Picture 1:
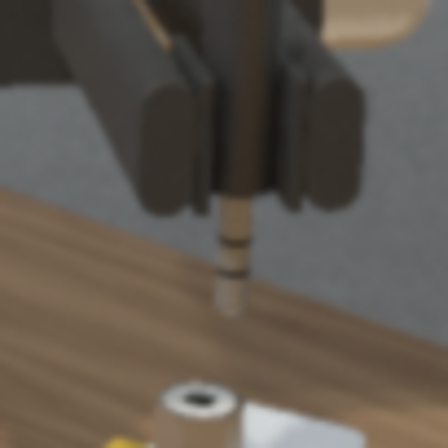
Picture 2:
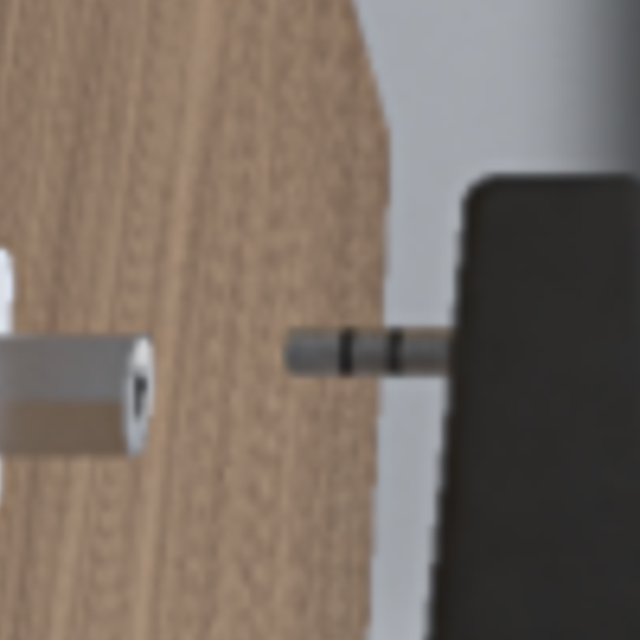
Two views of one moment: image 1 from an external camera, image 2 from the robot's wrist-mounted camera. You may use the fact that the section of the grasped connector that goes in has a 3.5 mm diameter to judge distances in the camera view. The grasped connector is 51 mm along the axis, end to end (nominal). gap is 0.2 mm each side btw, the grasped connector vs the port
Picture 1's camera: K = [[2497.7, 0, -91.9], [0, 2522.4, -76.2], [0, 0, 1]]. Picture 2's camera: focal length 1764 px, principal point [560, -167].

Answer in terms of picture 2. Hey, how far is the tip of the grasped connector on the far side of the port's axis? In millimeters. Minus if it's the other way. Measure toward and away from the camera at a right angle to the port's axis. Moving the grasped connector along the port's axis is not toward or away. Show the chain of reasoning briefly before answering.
Picture 2: tip at [285, 352], port at [139, 392]
Picture 1: tip at [232, 310], port at [200, 400]
Let g be the gap along the axis, d the offset away from picture 2's camera, and s the offset downward in picture 2
s ≈ -2.9 mm
In picture 2 it looks 10.3 mm out along the axis: 0.98 g + 0.22 d = 10.3
In picture 1 it looks 9.6 mm out along the axis: 0.9 g - 0.38 d + 0.2 s = 9.6
Solving: g = 10.8 mm, d = -1.2 mm
Final answer: -1.2
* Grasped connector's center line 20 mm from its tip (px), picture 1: [238, 130]
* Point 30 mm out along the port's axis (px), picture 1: [209, 135]
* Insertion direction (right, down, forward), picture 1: [0.00, 0.97, 0.25]
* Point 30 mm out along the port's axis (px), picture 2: [546, 392]
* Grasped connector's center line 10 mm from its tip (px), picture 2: [421, 352]
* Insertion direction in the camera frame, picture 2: [-1.00, 0.00, 0.00]
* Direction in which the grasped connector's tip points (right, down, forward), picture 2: [-1.00, 0.00, 0.00]
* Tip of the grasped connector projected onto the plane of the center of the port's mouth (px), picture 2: [138, 352]
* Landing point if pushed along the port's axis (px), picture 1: [228, 403]
